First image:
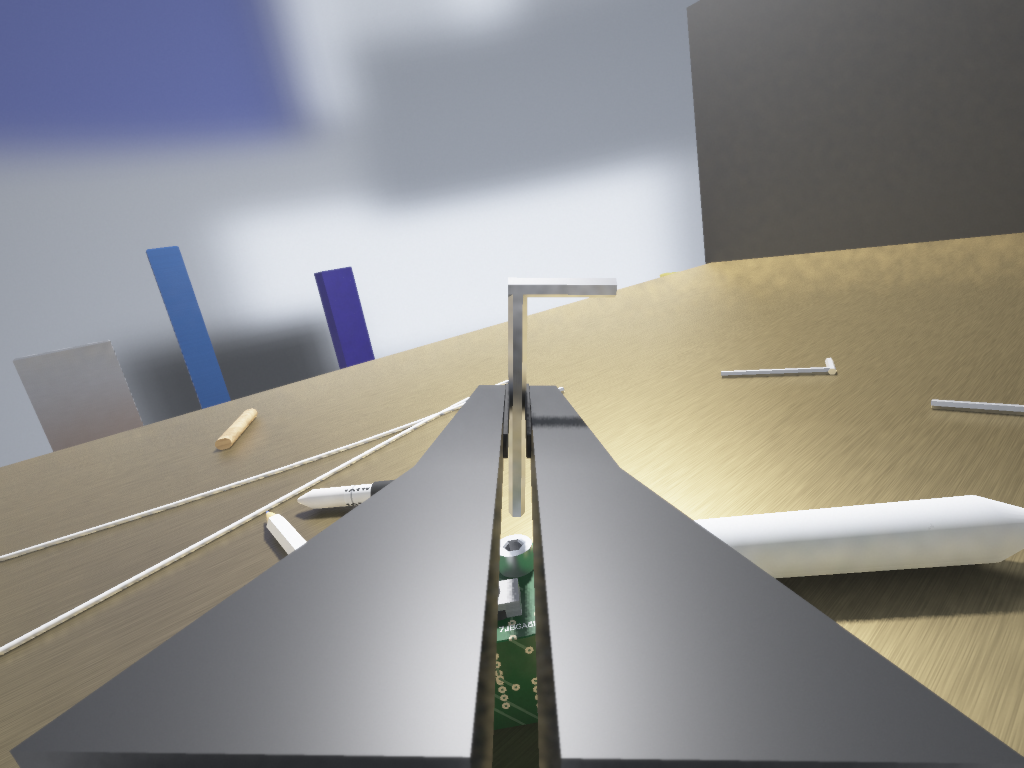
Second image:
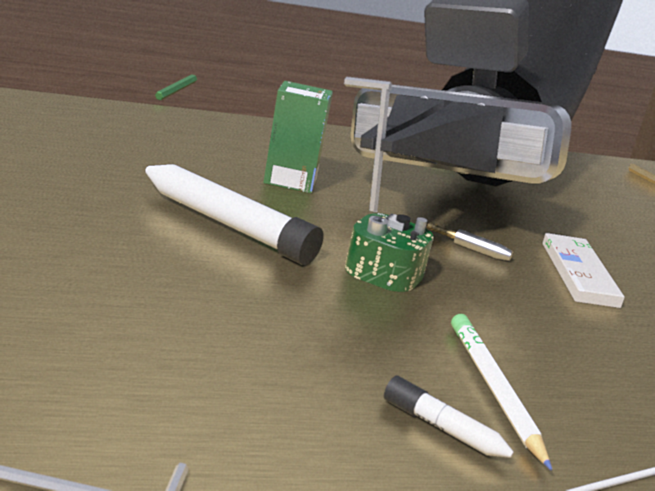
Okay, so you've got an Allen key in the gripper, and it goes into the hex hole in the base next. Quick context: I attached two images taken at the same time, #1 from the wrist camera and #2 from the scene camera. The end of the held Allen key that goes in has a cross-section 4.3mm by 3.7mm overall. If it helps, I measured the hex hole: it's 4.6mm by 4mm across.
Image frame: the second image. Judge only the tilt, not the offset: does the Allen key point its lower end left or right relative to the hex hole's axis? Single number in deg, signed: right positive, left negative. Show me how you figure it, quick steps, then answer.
Lower end at [373, 211]
50 mm back along its center line: [383, 107]
If it were straight, that would be at [394, 113]
The difference has a component of 11.8 px left
At about 2.15 px/mm, that's 11.8 / 2.15 = 5.5 mm
Its tail end leans asin(5.5 / 50) = 6° that way, so its lower end points right
Answer: 6
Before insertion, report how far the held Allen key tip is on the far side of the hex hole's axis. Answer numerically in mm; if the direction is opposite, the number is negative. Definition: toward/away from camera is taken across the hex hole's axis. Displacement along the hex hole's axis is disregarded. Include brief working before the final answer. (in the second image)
The second image: lower end at [373, 211], hex hole at [379, 220]
The first image: lower end at [516, 513], hex hole at [513, 545]
Let g be the gap along the axis, d the offset away from the second image's camera, and s the offset to the right in the second image
s ≈ -3.7 mm
In the second image it looks 3.7 mm out along the axis: 0.92 g + 0.39 d = 3.7
In the first image it looks 7.6 mm out along the axis: 0.84 g - 0.52 d - 0.13 s = 7.6
Solving: g = 5.8 mm, d = -4.3 mm
Answer: -4.3
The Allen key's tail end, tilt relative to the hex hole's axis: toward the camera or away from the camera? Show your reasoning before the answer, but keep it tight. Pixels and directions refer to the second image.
If it were straight, the Allen key would be seen about 68° from end-on
It's seen about 79° from end-on
Its tail end leans 79 - 68 = 11° away from the camera, so its lower end points toward the camera
Answer: away
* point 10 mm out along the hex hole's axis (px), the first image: [506, 510]
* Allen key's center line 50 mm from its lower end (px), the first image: [517, 331]
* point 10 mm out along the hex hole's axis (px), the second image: [383, 201]
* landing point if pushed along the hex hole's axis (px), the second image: [370, 221]
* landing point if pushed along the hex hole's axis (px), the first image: [520, 532]
